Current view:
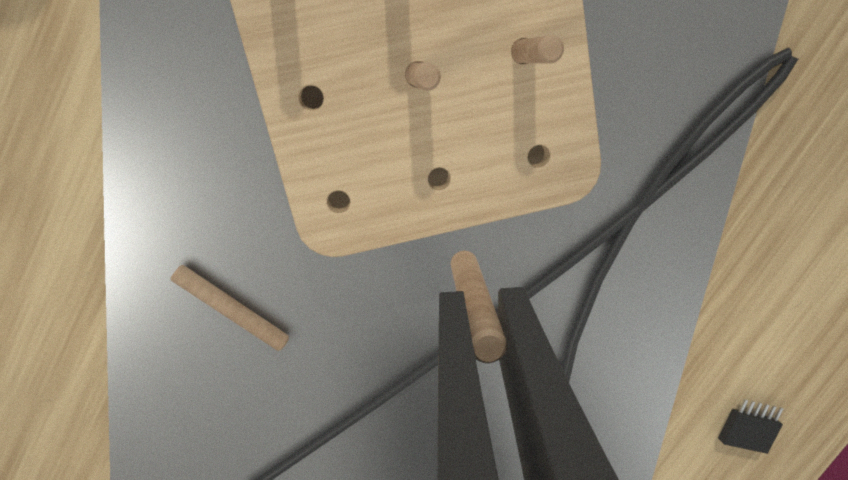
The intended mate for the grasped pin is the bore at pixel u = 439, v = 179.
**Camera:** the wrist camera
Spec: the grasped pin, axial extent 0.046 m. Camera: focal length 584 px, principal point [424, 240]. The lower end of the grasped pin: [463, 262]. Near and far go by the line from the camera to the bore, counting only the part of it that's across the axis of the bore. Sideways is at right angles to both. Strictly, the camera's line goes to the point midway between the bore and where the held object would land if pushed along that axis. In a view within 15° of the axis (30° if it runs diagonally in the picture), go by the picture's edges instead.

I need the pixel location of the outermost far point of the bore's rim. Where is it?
[444, 188]

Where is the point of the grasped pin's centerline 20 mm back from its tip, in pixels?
[472, 292]

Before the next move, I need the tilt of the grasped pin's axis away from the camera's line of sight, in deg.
20°

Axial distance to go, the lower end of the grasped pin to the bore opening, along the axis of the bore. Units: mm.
Hard to tell when looking along the axis: about 30 to 49 mm. A look from the side would settle it.

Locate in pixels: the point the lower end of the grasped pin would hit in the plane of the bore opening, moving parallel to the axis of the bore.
[443, 222]

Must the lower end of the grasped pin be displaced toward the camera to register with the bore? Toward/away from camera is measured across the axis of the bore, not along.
Yes

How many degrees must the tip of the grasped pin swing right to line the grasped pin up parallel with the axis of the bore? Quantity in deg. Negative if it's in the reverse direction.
-3

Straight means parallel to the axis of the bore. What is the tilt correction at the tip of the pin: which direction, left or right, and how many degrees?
Left, 3°

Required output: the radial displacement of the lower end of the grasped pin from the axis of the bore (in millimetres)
14 mm
